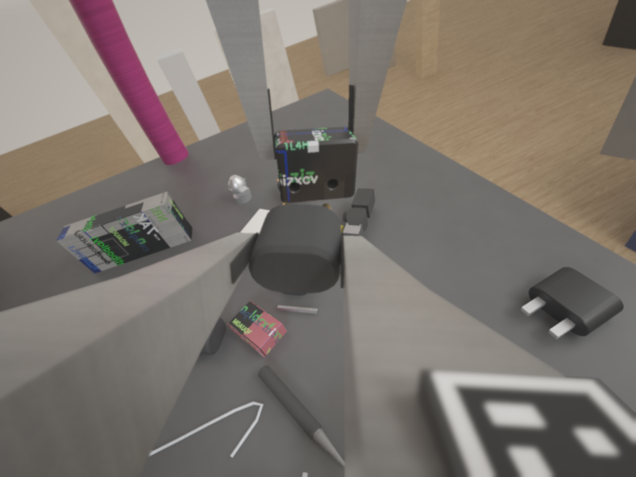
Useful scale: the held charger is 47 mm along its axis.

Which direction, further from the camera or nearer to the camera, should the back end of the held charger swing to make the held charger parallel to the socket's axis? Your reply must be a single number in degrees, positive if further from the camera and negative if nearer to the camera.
4
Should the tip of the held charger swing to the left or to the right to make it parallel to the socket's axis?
Left
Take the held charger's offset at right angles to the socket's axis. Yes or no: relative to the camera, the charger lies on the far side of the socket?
Yes
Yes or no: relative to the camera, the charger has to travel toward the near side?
Yes
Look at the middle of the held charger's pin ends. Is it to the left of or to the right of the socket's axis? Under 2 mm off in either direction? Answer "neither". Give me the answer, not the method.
Left
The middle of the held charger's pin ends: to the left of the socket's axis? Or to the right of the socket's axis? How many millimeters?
Left, 6 mm
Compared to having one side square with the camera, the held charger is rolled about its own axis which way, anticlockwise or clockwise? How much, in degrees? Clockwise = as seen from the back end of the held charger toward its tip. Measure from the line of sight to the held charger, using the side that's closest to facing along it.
Anticlockwise, 11 degrees
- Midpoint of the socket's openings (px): (313, 185)
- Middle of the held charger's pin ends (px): (306, 206)
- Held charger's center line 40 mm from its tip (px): (296, 260)
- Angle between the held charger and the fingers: 17 degrees
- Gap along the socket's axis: 10 mm
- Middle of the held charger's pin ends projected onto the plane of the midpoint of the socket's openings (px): (303, 196)
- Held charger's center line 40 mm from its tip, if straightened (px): (319, 261)
